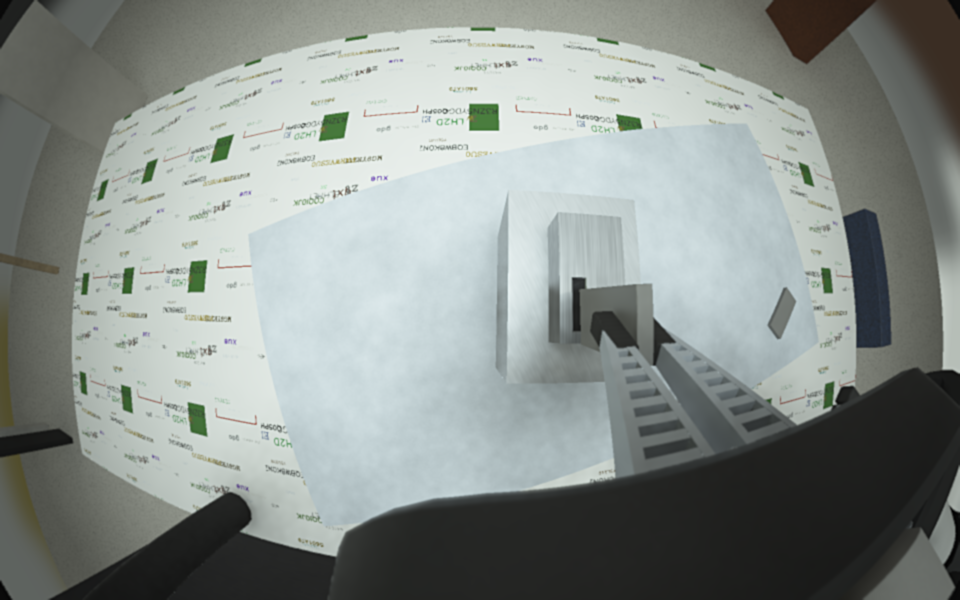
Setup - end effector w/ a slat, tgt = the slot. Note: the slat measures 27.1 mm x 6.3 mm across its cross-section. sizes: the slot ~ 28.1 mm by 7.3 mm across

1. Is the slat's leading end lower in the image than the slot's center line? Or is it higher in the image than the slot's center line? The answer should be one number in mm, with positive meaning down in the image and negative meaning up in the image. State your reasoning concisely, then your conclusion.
Tip at (586, 316), slot at (579, 304)
Gap along the axis ≈ 10.2 mm
Pushed straight in, it lands at (580, 317)
Its miss has a component of 13.0 px down in the image
Scale that way ≈ 1.92 px/mm
Offset = 13.0 / 1.92 = 6.8 mm
So: 6.8
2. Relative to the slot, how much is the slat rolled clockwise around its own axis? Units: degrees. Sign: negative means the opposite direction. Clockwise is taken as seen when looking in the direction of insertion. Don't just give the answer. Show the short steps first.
Across its tip, its midline runs from (585, 289) to (586, 344)
Matched to the slot, that would run from (587, 289) to (585, 344)
So it's rolled about 3° counterclockwise
So: -3
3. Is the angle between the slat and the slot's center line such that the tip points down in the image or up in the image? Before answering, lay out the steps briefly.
Tip at (586, 316)
50 mm back along its center line: (630, 323)
If it were straight, that would be at (629, 308)
The difference has a component of 14.7 px down in the image
At about 2.81 px/mm, that's 14.7 / 2.81 = 5.2 mm
Its back end leans asin(5.2 / 50) = 6° that way, so its tip points up in the image
So: Up
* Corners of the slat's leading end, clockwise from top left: (579, 289), (591, 288), (592, 343), (580, 344)
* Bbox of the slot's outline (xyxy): [572, 277, 586, 331]
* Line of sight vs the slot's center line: 18 deg
